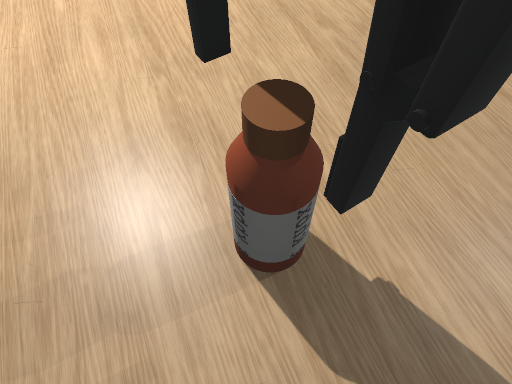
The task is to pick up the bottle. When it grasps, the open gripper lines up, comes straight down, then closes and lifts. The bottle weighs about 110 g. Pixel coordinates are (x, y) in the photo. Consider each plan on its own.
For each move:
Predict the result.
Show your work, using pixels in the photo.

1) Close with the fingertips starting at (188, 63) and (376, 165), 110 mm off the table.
Way in: clear.
The fingers overlap it by 4 mm from their tips.
Width at the pads: 27 mm
Once gripped, the pads press on it head-on.
Weight: about 110 g
Center of mass: (272, 196), 1 mm horizontally from the middle of where it's gripped
The pads can hold that.
Answer: It's held firmly, and lifts cleanly.

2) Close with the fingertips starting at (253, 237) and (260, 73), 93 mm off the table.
Way in: clear.
The fingers overlap it by 21 mm from their tips.
Width at the pads: 29 mm
Once gripped, the pads press on it about 30° from head-on.
Weight: about 110 g
Center of mass: (272, 196), 8 mm horizontally from the middle of where it's gripped
The pads can hold that.
Answer: It's held firmly, and lifts cleanly.
